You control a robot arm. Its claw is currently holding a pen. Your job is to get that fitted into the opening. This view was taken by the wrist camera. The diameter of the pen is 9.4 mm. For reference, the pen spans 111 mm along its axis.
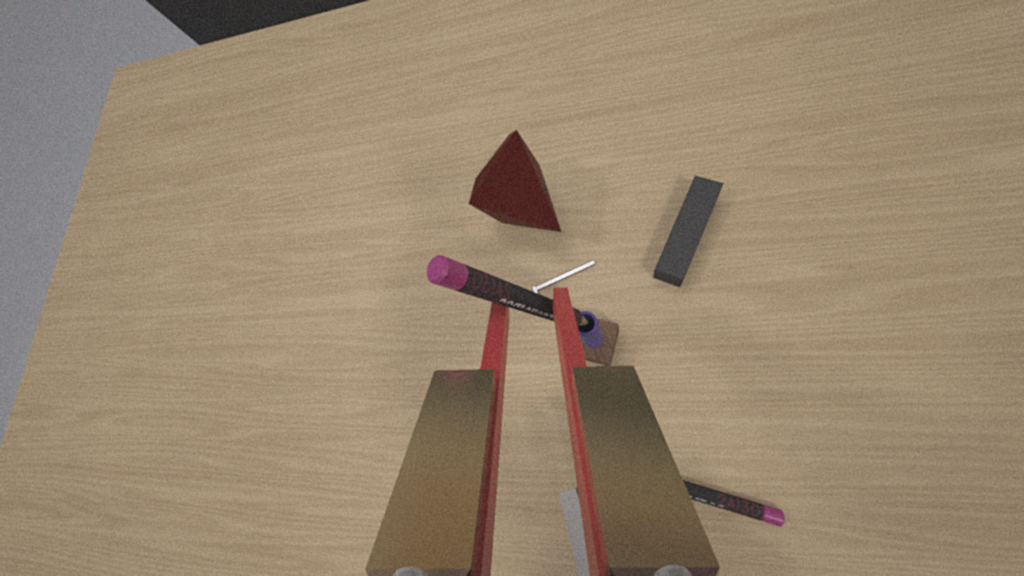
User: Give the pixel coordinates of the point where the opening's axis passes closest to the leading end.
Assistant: x=584, y=322

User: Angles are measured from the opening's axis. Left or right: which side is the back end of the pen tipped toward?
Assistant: Left

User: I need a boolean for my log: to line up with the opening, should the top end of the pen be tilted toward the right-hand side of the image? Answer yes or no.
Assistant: yes

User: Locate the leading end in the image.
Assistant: x=587, y=322

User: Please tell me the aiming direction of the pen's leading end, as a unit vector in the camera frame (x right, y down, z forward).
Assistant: [0.56, 0.22, 0.80]

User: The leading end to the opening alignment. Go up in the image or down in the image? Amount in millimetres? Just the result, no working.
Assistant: Up, 0.3 mm

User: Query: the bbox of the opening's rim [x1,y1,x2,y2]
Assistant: [575, 313, 594, 332]

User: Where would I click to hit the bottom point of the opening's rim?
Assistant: x=585, y=332

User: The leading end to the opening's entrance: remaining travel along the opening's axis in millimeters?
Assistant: Hard to tell when looking along the axis: probably 0 to 15 mm. A side view would help.

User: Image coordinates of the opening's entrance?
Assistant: x=584, y=323

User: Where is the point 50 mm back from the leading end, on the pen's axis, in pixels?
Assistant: x=537, y=305

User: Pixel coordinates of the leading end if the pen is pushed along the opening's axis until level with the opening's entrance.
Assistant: x=587, y=323

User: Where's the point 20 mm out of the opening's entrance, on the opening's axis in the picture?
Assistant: x=580, y=315
